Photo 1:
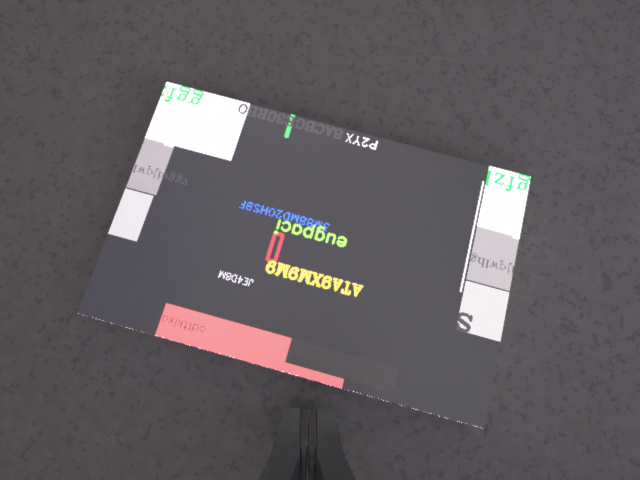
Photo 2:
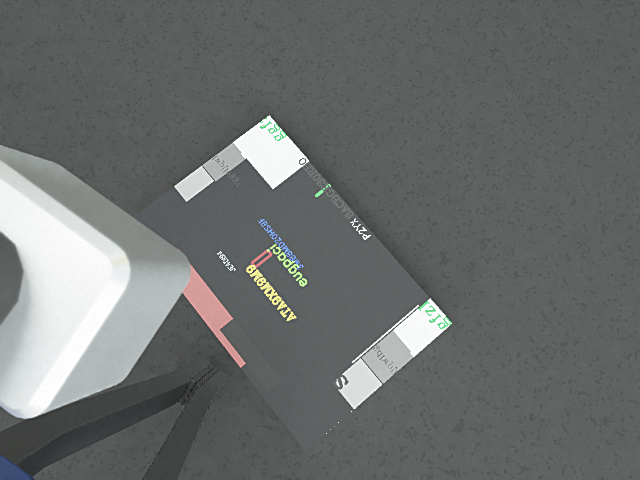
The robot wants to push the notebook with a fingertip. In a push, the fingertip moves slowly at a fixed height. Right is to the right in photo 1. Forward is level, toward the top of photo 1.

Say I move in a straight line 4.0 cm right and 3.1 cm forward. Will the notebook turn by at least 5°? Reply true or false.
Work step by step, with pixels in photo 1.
The push goes from (308, 426) to (422, 335).
In photo 1, it goes mostly right.
The center of mass is at (313, 245).
The push's line passes below the center of mass.
Pushing right, below the center of mass, turns it counterclockwise.
Answer: true

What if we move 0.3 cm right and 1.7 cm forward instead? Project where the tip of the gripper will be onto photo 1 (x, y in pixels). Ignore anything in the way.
(317, 375)

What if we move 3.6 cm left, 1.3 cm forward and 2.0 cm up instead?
(192, 390)
